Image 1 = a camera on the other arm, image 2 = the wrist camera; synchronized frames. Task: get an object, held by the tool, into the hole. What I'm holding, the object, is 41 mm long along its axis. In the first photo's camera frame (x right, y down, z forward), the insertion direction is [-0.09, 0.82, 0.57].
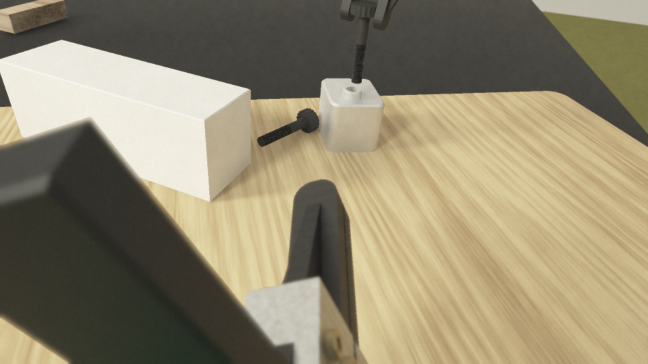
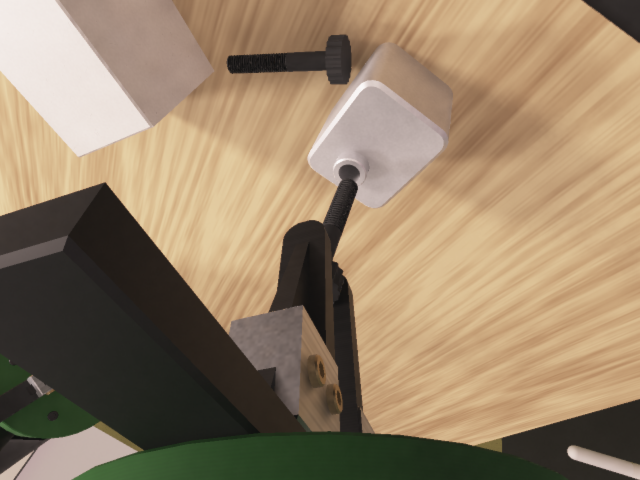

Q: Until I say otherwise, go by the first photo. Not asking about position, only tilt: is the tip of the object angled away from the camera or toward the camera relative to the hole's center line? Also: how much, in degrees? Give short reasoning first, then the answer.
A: If it were straight, the object would be seen about 68° from end-on
It's seen about 68° from end-on
Its back end leans 68 - 68 = 0°
Final answer: 0°
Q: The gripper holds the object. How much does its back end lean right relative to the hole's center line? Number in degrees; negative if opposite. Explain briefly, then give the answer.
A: Tip at (356, 81)
30 mm back along its center line: (363, 25)
If it were straight, that would be at (364, 26)
The difference has a component of 1.0 px left
At about 1.99 px/mm, that's 1.0 / 1.99 = 0.5 mm
Its back end leans asin(0.5 / 30) = 1° that way, so its tip points right
Final answer: -1
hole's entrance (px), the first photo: (352, 89)
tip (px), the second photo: (348, 186)
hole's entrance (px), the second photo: (349, 173)
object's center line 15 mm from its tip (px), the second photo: (336, 217)
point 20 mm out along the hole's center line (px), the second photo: (333, 215)
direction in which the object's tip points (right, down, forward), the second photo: [0.27, -0.67, 0.70]
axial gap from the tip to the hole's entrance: 4.4 mm
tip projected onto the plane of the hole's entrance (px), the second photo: (351, 177)
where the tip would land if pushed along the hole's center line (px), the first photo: (355, 89)
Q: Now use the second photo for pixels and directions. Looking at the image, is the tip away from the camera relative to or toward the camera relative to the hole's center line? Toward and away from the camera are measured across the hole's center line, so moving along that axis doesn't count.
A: away
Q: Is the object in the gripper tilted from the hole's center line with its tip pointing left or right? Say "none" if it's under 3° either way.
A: none
